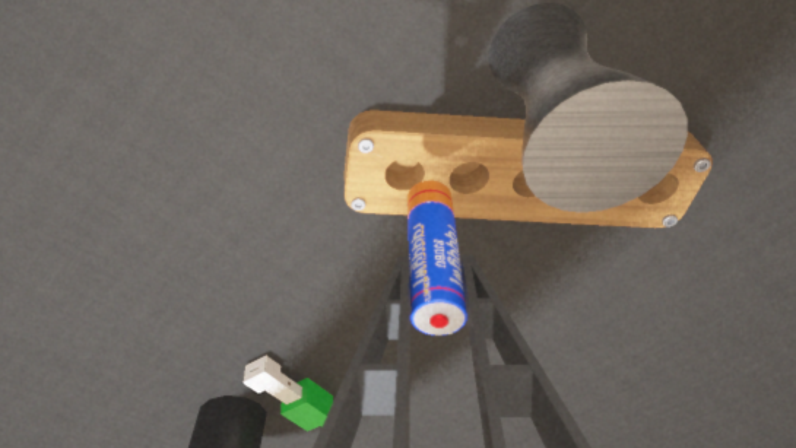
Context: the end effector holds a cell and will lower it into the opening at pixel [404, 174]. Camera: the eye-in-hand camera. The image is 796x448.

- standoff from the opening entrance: 25.5 mm
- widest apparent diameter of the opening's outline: 40 px
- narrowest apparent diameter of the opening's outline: 32 px
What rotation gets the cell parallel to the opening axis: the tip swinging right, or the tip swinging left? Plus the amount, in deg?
left, 5°
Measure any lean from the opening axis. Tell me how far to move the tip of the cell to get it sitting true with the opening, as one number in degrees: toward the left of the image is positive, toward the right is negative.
5°
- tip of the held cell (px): [429, 197]
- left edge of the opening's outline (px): [384, 178]
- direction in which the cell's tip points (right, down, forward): [0.07, -0.63, 0.77]
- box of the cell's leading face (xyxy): [407, 179, 451, 213]
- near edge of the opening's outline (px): [401, 158]
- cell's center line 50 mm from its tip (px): [439, 319]
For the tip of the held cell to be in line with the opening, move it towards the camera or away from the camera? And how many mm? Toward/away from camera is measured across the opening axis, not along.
away, 8.6 mm
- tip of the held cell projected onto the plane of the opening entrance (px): [419, 152]
